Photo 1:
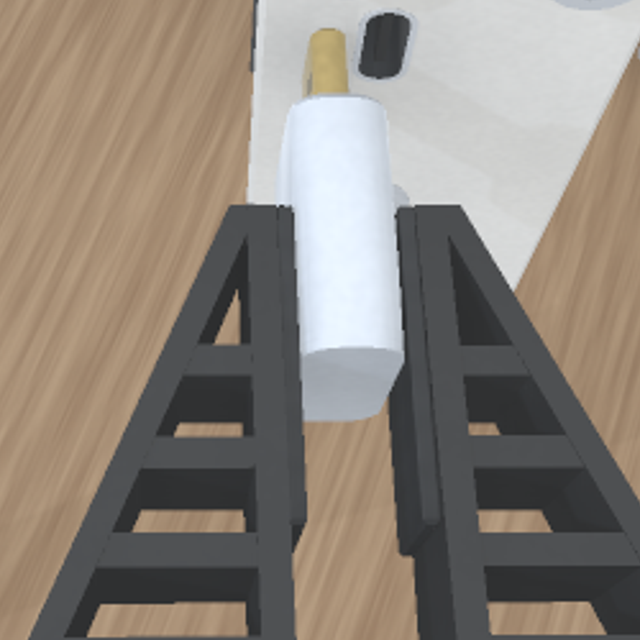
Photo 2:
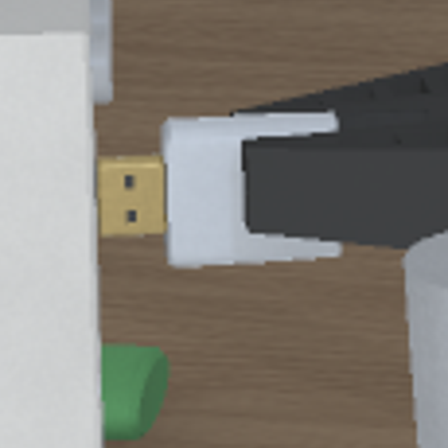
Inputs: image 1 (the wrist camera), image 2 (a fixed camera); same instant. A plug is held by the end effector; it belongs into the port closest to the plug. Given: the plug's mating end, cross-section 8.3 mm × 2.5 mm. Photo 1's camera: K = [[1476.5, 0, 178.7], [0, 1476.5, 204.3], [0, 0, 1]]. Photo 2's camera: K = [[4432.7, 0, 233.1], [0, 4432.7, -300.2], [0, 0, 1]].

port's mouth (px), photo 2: [94, 171]
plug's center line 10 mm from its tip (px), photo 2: [194, 192]
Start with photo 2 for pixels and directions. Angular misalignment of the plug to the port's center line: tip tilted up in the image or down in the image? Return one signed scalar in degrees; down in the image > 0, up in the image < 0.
2
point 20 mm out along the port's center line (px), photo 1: [380, 311]
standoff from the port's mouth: 0.02 cm
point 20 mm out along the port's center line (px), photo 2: [287, 166]
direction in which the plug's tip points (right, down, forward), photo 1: [-0.01, -0.90, 0.43]
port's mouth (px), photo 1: [384, 46]
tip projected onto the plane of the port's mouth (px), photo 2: [94, 197]
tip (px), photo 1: [322, 57]
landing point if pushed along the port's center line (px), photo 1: [322, 54]
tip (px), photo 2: [97, 197]
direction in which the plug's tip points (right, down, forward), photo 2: [-0.99, 0.05, -0.10]
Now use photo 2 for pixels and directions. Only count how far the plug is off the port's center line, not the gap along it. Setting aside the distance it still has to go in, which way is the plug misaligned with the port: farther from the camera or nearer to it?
Nearer
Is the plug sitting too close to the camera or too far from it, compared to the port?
Too close
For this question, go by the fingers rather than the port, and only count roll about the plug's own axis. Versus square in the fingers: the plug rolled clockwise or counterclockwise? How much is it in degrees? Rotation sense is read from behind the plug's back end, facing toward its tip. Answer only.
0°
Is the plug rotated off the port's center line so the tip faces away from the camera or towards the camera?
towards
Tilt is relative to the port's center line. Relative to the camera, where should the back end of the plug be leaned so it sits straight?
Toward the camera
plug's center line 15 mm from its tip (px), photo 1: [333, 249]
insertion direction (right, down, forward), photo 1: [0.07, -0.90, 0.43]
